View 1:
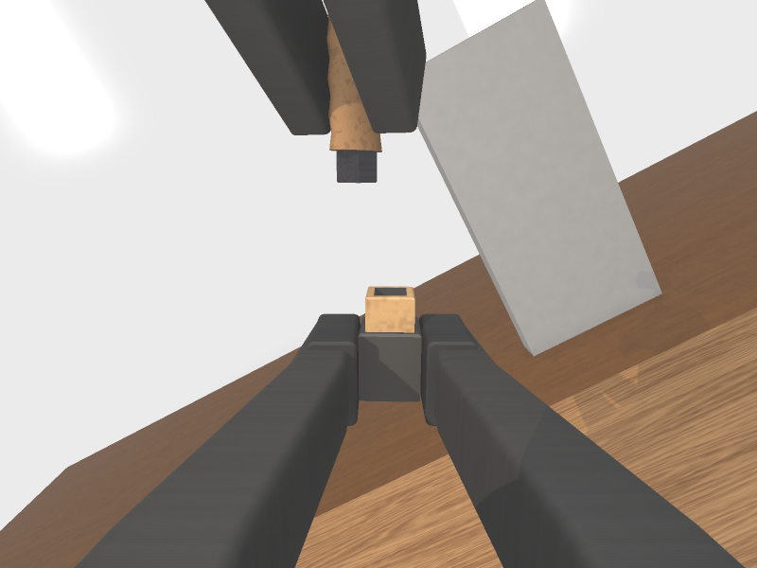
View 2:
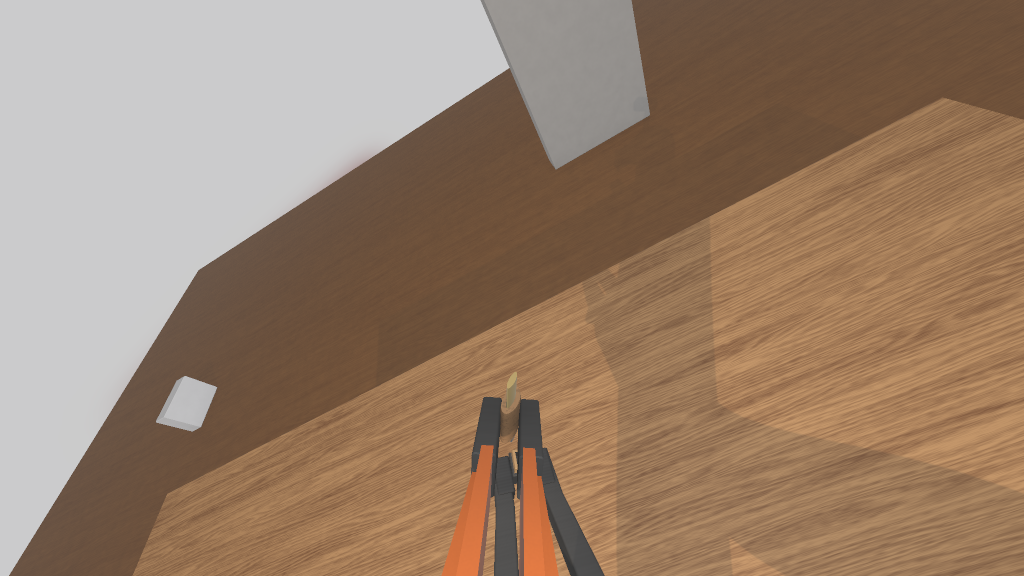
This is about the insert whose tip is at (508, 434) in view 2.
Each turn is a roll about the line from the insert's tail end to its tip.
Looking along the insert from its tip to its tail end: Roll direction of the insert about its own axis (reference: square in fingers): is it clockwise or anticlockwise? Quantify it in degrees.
anticlockwise, 22 degrees
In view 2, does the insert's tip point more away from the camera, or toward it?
away
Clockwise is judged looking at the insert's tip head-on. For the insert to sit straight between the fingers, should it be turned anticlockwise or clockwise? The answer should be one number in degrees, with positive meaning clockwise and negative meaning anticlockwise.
22
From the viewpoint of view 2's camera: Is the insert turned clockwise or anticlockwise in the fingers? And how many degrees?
clockwise, 22 degrees
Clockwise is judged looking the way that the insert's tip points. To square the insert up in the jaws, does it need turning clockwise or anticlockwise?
anticlockwise
